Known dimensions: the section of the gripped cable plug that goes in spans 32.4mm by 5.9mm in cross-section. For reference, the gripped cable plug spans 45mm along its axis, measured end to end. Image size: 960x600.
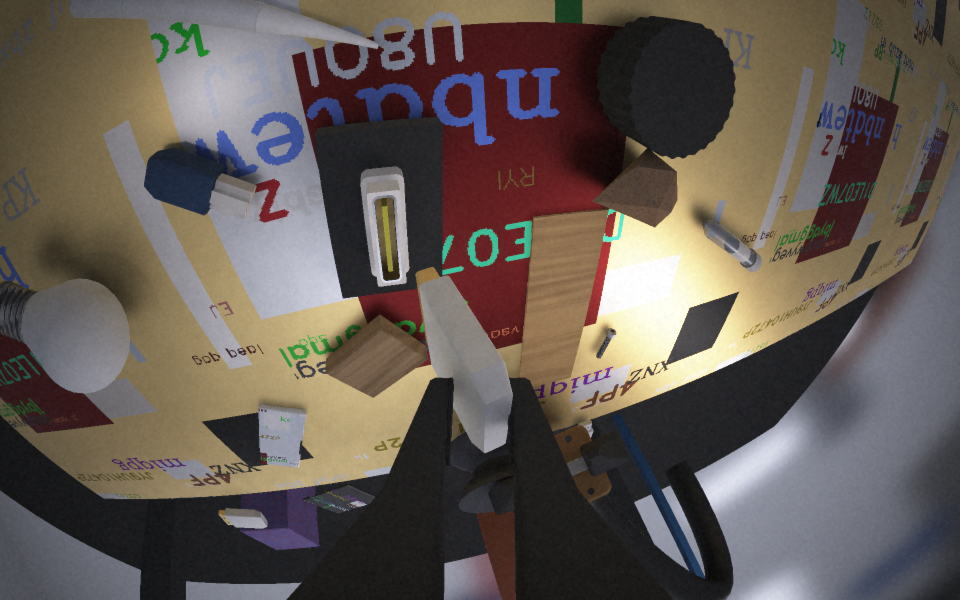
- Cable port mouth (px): [387, 241]
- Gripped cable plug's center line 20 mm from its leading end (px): [455, 354]
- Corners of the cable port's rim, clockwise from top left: [374, 199], [393, 196], [400, 279], [383, 281]
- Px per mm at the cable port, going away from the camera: 2.5
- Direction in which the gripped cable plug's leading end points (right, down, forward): [-0.44, -0.65, 0.62]
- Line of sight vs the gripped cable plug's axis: 49°
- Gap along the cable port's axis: 22.1 mm
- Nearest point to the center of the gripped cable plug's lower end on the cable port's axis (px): [392, 281]
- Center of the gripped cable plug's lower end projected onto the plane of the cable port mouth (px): [419, 267]

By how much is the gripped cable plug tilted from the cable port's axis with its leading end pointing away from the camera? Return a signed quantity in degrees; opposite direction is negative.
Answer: -5

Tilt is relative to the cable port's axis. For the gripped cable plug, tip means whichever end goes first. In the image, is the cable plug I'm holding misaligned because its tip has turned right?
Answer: No

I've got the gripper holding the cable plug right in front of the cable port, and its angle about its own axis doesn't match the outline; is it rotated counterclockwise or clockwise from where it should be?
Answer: It's rotated 5° counterclockwise from where it should be.

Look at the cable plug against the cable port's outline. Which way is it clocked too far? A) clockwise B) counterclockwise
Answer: B

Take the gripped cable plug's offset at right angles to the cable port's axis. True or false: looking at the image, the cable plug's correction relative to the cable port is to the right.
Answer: False

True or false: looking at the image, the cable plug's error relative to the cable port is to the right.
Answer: True

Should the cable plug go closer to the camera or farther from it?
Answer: Closer

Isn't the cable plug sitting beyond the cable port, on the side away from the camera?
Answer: Yes
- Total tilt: 12°
